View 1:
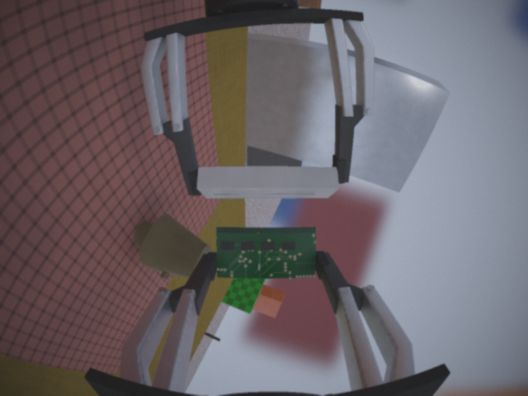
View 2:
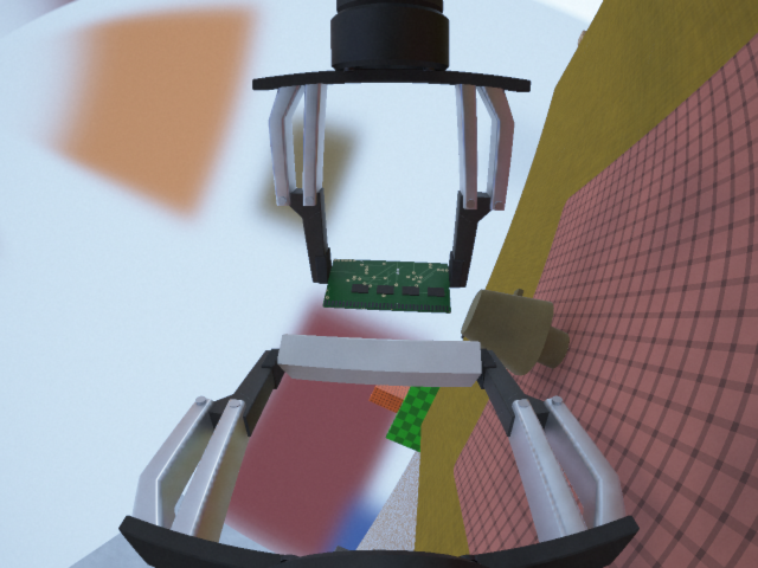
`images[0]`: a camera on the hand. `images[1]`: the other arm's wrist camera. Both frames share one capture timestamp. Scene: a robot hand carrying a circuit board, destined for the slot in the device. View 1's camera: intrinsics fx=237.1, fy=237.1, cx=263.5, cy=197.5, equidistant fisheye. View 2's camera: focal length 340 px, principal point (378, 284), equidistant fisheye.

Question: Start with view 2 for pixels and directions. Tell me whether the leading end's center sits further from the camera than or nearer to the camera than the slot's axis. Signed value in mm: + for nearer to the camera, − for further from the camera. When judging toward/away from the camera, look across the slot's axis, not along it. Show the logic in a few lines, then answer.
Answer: View 2: leading end at (386, 310), slot at (386, 347)
View 1: leading end at (266, 227), slot at (263, 194)
Let g be the gap along the axis, d the offset away from view 2's camera, and s the offset to the right in view 2
s ≈ -1.4 mm
In view 2 it looks 19.9 mm out along the axis: 0.94 g - 0.35 d = 19.9
In view 1 it looks 22.6 mm out along the axis: 0.97 g + 0.24 d + 0.01 s = 22.6
Solving: g = 22.5 mm, d = 3.5 mm
So: -3.5
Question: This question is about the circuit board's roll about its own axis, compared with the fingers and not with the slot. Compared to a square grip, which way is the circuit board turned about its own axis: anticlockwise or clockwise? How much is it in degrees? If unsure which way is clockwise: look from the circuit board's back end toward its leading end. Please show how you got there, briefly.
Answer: Across its leading end, its midline runs from (325, 306) to (448, 312)
Square in the fingers, that would run from (325, 306) to (448, 312)
So it's rolled about 0°
So: 0 degrees
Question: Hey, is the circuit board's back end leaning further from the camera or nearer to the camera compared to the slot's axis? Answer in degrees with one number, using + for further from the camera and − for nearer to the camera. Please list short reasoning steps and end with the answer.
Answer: Leading end at (386, 310)
30 mm back along its center line: (389, 269)
If it were straight, that would be at (389, 263)
The difference has a component of 4.8 px further from the camera
At about 0.97 px/mm, that's 4.8 / 0.97 = 4.9 mm
Its back end leans asin(4.9 / 30) = 9° that way, so its leading end points nearer to the camera
So: 9
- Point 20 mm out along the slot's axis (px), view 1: (263, 223)
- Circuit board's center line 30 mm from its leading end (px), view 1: (266, 269)
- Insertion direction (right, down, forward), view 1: [-0.01, -0.97, 0.23]
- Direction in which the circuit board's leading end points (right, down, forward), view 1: [0.00, -1.00, 0.06]
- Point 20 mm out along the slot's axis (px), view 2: (388, 311)
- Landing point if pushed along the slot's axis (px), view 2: (383, 349)
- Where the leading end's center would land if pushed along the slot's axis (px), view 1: (265, 195)
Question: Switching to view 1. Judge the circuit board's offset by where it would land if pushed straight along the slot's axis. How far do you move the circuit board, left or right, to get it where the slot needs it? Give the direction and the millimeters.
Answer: 1.6 mm left
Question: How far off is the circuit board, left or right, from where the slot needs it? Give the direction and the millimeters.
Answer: 1.6 mm right
